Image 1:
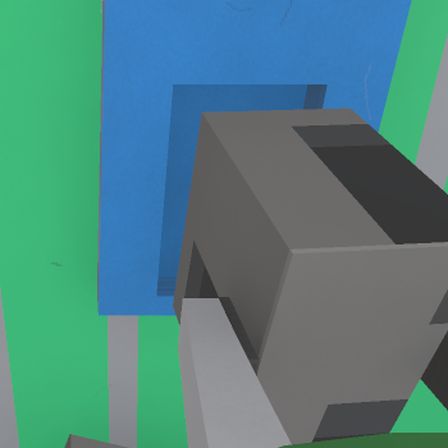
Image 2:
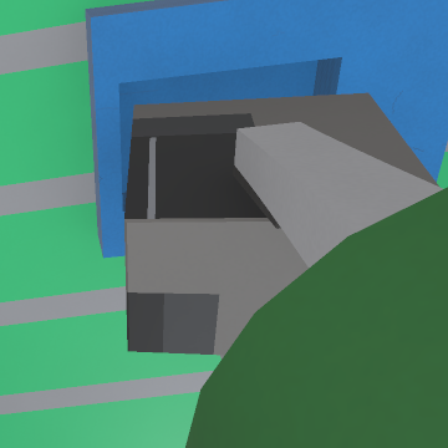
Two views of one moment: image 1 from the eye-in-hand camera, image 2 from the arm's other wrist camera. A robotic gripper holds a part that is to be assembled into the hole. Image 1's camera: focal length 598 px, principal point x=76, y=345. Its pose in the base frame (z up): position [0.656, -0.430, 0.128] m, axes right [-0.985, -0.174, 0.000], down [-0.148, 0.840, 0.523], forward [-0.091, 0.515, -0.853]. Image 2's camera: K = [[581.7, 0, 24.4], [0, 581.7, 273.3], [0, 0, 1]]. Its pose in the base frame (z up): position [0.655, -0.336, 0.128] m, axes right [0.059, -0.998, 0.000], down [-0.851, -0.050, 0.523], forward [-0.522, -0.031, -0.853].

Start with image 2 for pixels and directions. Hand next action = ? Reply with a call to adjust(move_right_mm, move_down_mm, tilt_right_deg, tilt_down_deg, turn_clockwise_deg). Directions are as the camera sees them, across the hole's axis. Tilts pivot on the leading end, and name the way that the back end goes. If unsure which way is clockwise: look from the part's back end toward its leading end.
adjust(-0.1, -1.2, 10, -7, 0)

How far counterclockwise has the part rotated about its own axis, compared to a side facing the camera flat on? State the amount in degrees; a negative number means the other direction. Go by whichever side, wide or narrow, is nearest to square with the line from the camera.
-16
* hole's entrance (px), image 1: x=233, y=200
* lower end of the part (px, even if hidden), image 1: x=251, y=217
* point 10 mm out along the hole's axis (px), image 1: x=243, y=213
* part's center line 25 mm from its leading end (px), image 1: x=289, y=281
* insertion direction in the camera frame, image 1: [0.00, -0.52, 0.85]
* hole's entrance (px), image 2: x=224, y=139
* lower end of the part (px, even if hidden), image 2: x=239, y=161
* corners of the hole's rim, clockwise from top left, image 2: x=118, y=83, x=342, y=57, x=320, y=190, x=122, y=211
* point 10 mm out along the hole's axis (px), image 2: x=236, y=153
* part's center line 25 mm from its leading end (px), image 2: x=252, y=216
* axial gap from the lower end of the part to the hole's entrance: 12.4 mm
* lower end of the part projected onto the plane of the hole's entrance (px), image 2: x=224, y=144
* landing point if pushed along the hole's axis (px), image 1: x=238, y=200

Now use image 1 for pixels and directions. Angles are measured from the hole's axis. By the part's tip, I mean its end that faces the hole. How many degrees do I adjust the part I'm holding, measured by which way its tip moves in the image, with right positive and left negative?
5°

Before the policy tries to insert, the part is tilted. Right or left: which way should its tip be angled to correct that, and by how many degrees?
Right, 5 degrees
